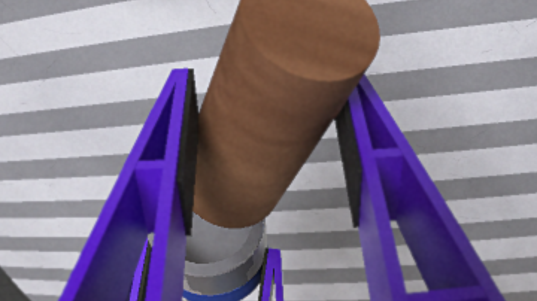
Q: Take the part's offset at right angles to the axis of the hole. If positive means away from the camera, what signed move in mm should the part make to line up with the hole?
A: +2.5 mm
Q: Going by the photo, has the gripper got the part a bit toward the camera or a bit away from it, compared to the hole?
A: A bit toward the camera, 2.5 mm.
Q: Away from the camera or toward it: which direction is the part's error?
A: Toward the camera.
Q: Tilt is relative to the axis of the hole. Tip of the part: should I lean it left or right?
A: Right.
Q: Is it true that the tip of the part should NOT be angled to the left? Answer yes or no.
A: yes
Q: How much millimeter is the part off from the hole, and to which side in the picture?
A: 6.3 mm to the right
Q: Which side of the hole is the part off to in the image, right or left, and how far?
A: Right, 6.3 mm
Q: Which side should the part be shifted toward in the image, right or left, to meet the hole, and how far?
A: Left, 6.3 mm
